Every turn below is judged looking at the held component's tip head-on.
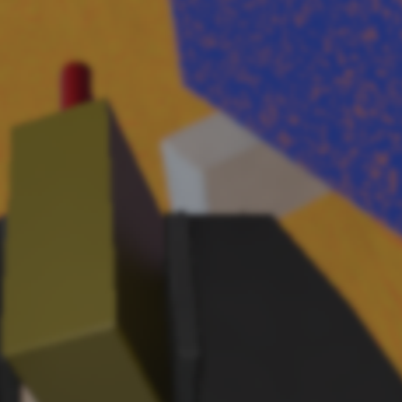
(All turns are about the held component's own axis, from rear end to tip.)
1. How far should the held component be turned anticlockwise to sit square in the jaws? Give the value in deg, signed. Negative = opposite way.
+20
